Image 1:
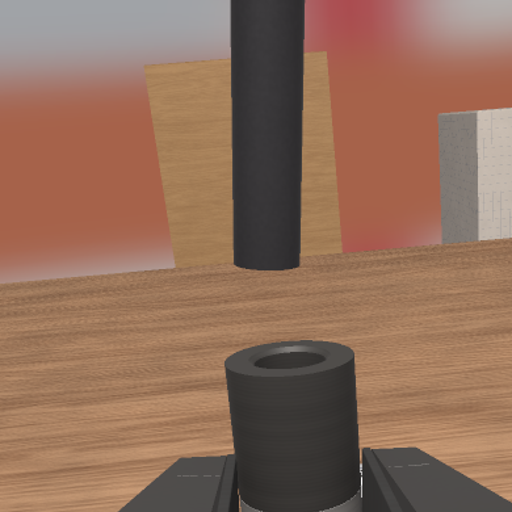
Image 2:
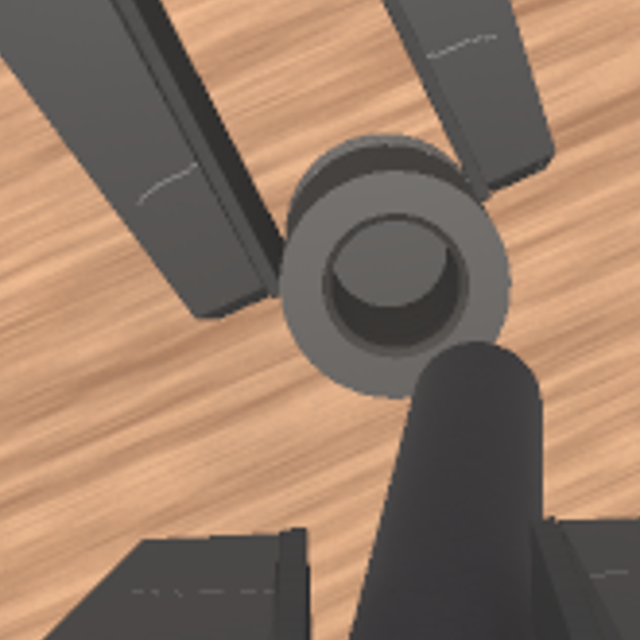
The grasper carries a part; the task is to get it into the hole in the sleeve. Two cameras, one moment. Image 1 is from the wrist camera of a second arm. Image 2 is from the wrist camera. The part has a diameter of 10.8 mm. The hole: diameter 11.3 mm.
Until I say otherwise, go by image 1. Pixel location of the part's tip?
(266, 264)
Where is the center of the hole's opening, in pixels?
(289, 357)
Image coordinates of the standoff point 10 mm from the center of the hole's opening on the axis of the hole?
(284, 293)
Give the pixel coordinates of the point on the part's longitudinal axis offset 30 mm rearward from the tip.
(267, 63)
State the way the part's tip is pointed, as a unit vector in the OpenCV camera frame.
[-0.04, 0.94, 0.35]
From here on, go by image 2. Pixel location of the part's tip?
(477, 405)
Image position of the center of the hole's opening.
(396, 286)
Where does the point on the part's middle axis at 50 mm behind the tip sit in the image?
(453, 592)
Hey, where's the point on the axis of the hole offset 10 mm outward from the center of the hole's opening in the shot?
(400, 306)
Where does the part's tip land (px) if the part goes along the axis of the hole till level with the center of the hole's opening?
(466, 372)
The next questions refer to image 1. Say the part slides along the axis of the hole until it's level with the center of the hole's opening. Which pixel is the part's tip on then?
(273, 342)
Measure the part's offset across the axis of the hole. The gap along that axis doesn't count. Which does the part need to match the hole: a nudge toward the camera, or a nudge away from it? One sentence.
It needs a nudge toward the camera.
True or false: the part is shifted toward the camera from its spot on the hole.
False
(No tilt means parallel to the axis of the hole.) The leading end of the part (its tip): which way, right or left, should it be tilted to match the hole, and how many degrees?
Right, 5°
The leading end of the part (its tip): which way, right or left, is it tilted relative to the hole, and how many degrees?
Left, 5°
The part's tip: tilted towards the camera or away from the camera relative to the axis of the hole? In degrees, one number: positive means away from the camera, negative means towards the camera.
2
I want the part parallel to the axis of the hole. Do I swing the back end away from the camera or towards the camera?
Away
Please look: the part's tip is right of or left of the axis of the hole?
Left
